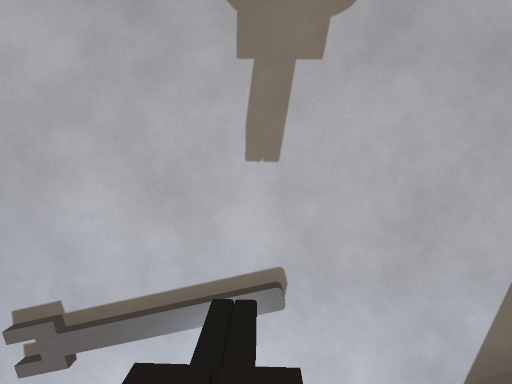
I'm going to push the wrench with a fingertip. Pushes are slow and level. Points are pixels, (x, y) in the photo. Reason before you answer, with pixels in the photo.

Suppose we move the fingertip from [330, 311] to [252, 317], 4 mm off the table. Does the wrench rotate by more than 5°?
Center of mass: [134, 326]
The line of the push goes through the center of mass.
That leaves almost no lever to turn it.
Answer: No
